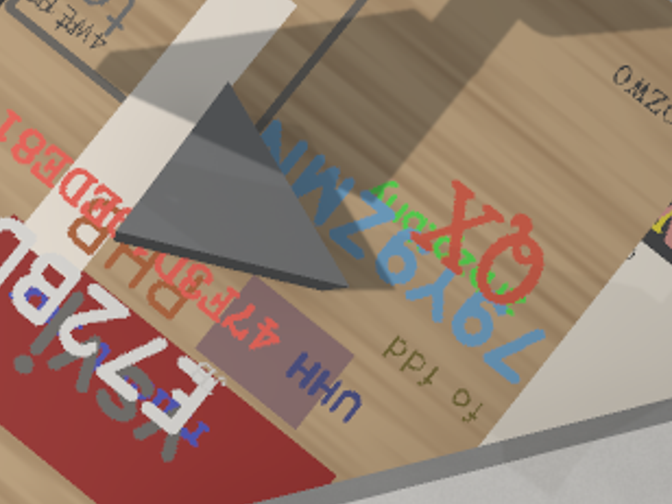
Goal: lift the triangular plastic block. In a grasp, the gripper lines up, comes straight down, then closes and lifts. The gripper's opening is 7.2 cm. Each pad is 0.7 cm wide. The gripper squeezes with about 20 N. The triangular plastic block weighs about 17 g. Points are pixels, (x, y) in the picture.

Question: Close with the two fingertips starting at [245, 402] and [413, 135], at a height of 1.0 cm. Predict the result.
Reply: It's held firmly, and lifts cleanly.
